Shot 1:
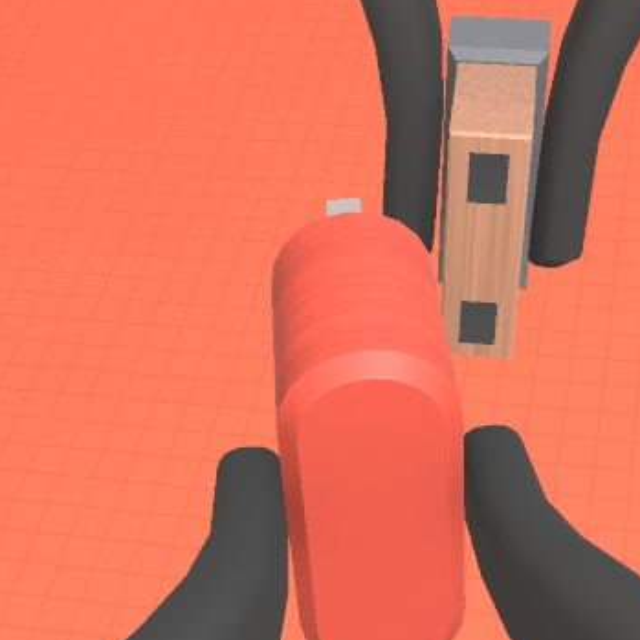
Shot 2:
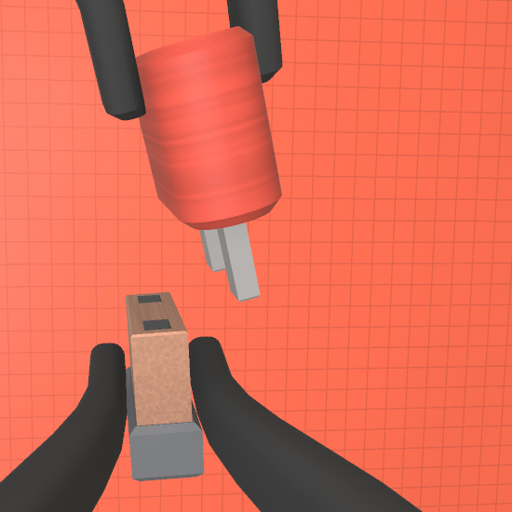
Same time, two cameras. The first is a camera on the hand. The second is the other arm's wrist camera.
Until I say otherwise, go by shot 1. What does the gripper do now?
Swing the gripped plug's tail end 10° to the left and 6° further from the camera, pivoting on its leading end. Roll it 3° clockwise, as seen from its tail end. Move the gripped plug 16 mm to the right and 7 mm nearer to the camera. Then push it straight in.
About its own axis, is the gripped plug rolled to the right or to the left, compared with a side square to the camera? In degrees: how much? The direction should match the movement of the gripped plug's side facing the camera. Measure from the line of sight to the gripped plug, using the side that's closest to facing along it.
2° right
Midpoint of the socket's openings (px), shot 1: (482, 254)
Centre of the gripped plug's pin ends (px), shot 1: (349, 296)
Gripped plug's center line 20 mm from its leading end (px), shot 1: (360, 391)
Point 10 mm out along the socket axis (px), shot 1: (478, 304)
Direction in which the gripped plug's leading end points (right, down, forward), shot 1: [-0.07, -0.63, 0.77]
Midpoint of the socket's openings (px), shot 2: (152, 310)
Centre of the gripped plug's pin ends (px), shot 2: (231, 280)
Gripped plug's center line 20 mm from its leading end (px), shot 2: (210, 181)
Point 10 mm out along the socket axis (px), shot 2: (149, 259)
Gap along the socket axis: 4 mm
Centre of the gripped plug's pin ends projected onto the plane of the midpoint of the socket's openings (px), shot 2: (232, 298)
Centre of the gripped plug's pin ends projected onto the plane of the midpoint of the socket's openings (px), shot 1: (353, 278)
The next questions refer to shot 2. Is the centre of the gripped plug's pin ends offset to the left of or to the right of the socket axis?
Right
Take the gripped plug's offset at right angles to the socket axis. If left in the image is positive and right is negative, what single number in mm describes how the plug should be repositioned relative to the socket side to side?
+16 mm
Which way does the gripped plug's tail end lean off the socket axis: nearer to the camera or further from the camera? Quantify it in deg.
6° nearer
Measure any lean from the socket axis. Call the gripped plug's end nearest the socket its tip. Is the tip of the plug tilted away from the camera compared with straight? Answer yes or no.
yes
